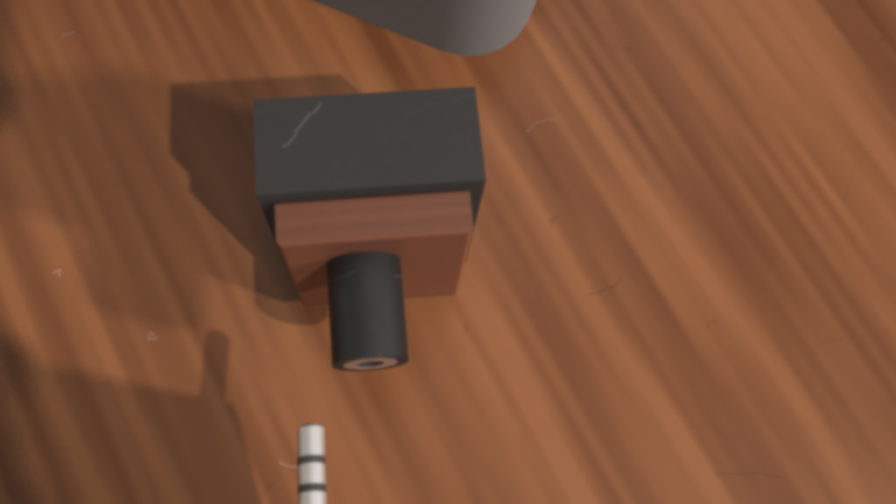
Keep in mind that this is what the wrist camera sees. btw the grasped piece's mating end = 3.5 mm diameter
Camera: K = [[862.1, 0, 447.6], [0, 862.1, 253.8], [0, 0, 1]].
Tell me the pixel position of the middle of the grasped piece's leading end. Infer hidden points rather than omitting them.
[310, 425]
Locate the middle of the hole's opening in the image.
[370, 363]
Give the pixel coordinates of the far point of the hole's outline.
[370, 366]
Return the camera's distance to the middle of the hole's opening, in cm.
12.3 cm
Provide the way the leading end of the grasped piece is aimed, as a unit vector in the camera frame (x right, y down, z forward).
[-0.09, -0.89, 0.44]
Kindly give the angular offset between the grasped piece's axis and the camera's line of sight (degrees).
74
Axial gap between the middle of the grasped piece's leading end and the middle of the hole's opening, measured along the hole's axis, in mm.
8.9 mm
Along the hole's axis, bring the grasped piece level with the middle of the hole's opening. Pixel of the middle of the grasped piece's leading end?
[307, 357]
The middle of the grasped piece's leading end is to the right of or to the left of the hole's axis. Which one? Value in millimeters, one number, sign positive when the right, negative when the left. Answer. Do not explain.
-8.5
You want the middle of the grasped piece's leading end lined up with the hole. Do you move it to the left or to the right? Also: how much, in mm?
8.5 mm right
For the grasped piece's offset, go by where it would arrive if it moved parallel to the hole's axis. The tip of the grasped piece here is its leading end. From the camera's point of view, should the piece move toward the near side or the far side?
Toward the far side.
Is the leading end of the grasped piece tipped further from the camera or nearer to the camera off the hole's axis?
Further
